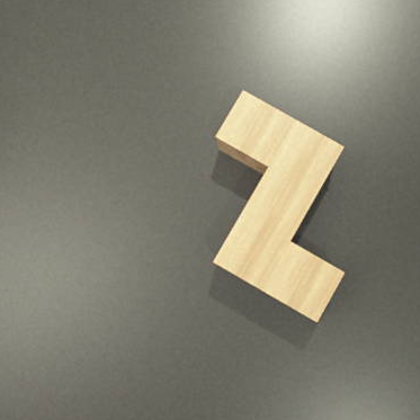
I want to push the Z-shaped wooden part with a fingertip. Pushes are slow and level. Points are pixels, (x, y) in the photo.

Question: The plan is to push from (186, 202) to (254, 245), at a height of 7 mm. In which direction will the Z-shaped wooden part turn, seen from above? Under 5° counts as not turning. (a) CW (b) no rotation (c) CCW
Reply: c
